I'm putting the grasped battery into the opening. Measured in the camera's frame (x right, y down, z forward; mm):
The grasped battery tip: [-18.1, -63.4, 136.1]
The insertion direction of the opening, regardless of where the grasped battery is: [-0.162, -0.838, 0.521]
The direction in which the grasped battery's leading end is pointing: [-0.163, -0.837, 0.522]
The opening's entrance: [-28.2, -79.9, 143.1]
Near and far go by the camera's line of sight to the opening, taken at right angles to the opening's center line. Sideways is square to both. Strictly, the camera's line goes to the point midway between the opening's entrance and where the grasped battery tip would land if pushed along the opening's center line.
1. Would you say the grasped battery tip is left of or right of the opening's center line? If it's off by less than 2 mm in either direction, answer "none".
Right
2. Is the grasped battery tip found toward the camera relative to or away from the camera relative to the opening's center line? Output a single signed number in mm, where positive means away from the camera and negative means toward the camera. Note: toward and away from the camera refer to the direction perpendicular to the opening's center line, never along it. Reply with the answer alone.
2.6
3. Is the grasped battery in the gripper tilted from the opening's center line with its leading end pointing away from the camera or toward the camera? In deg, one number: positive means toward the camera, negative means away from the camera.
0
